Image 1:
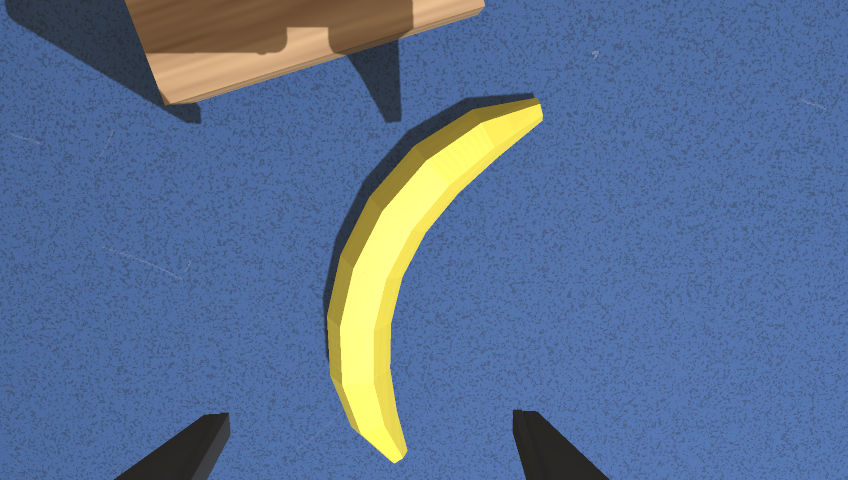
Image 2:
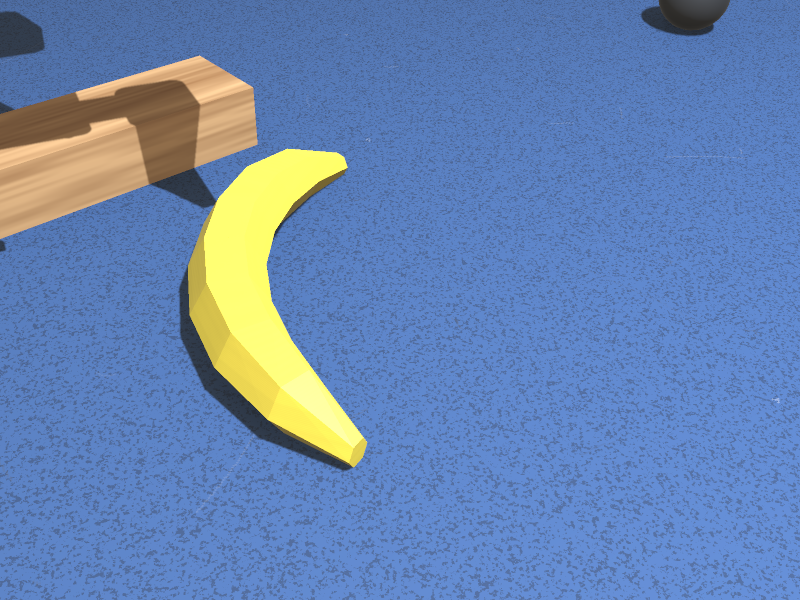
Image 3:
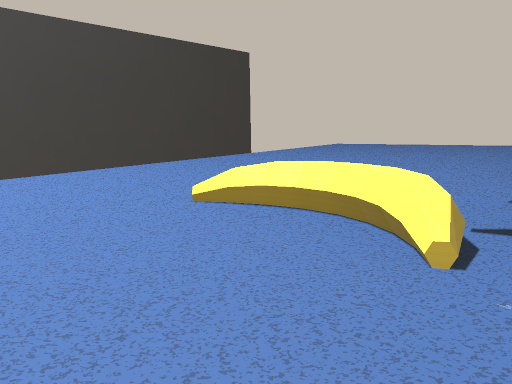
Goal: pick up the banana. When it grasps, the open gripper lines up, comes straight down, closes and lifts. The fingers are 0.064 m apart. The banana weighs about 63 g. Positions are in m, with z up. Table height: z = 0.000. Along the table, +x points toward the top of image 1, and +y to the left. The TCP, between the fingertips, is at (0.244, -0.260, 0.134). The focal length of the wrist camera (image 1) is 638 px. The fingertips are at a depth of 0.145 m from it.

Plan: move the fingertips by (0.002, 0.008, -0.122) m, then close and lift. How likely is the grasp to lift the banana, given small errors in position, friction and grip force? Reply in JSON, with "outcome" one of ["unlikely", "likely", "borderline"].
{"outcome": "borderline"}

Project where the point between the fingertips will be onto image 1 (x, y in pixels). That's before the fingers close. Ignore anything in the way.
(370, 266)

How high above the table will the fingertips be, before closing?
0.013 m

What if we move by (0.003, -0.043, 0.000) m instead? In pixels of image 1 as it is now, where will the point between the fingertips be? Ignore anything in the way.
(560, 407)

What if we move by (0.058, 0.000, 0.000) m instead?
(366, 167)

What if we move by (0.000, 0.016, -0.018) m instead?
(314, 385)

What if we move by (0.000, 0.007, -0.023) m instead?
(351, 377)

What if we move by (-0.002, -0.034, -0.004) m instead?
(517, 418)

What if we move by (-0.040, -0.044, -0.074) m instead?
(512, 416)

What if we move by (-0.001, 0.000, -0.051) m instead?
(382, 340)
